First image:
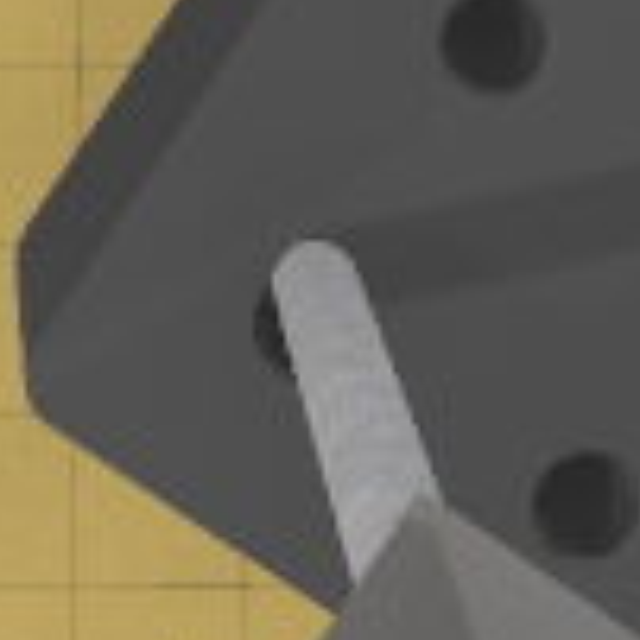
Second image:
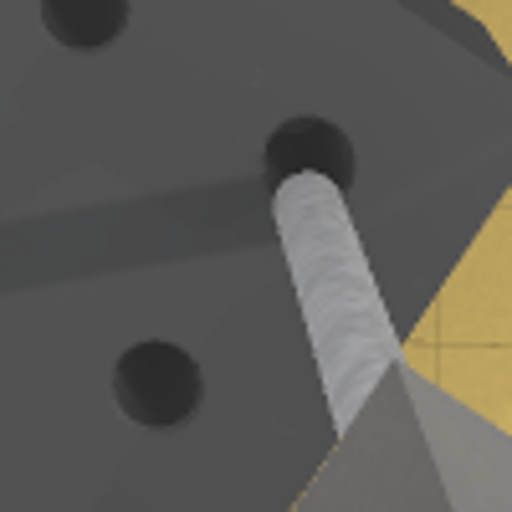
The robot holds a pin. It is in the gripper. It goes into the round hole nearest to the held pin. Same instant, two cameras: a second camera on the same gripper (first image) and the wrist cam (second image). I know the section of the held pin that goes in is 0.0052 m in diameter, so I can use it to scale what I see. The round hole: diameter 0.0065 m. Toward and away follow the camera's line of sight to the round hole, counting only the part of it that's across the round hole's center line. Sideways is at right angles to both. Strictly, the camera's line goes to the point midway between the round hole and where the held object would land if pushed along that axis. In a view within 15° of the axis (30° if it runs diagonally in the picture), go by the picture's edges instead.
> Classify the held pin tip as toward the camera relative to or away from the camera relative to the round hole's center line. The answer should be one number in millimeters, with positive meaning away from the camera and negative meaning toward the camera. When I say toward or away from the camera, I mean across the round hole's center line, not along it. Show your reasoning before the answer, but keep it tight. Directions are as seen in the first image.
The first image: tip at [313, 278], round hole at [312, 324]
The second image: tip at [306, 202], round hole at [307, 163]
Let g be the gap along the axis, d the offset away from the first image's camera, and s the offset to the right in the first image
s ≈ 1.2 mm
In the first image it looks -2.3 mm out along the axis: 0.42 g + 0.91 d - 0.01 s = -2.3
In the second image it looks 2.7 mm out along the axis: 0.35 g - 0.93 d + 0.12 s = 2.7
Solving: g = 0.3 mm, d = -2.6 mm
=> -2.6
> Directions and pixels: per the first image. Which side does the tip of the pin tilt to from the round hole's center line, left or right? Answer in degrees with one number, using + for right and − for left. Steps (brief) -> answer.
Tip at [313, 278]
30 mm back along its center line: [399, 541]
If it were straight, that would be at [424, 542]
The difference has a component of 22.7 px left
At about 21.23 px/mm, that's 22.7 / 21.23 = 1.1 mm
Its rear end leans asin(1.1 / 30) = 2° that way, so its tip points right
=> 2
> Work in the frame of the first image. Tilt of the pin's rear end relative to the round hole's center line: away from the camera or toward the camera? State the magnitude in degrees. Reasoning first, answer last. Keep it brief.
If it were straight, the pin would be seen about 24° from end-on
It's seen about 23° from end-on
Its rear end leans 24 - 23 = 1° toward the camera, so its tip points away from the camera
=> toward, 1°
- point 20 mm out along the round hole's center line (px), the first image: [378, 492]
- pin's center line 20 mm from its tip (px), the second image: [349, 326]
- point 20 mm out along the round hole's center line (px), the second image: [337, 279]
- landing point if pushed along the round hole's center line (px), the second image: [306, 201]
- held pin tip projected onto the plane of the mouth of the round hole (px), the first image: [313, 277]
